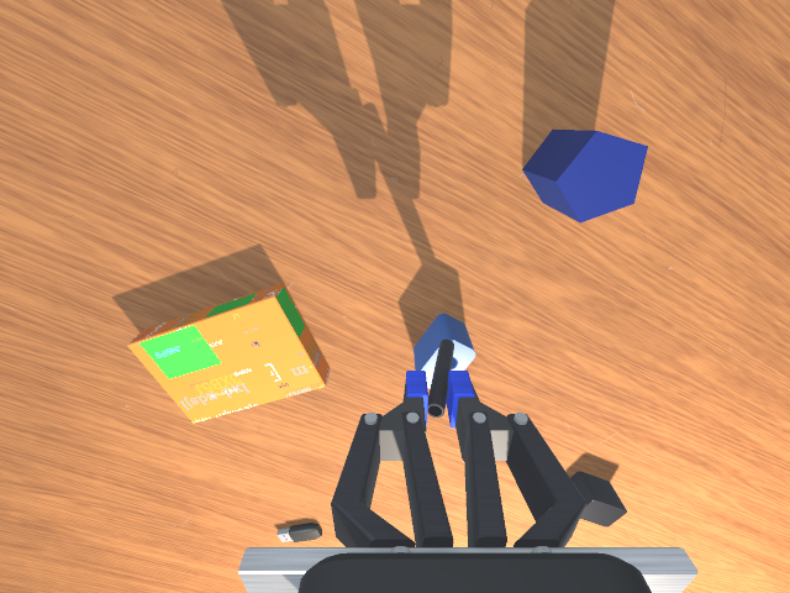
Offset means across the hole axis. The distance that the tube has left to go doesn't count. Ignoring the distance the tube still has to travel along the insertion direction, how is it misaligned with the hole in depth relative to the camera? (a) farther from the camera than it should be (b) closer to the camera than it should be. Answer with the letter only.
b
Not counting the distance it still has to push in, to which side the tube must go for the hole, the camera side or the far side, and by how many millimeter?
To the far side, 12.7 mm.
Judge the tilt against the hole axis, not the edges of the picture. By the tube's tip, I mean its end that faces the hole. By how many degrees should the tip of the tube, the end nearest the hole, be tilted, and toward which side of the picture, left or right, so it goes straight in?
13° to the left
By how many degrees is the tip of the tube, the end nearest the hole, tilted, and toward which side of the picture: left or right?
13° to the right
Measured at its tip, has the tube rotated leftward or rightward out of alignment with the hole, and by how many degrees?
Rightward, 13°
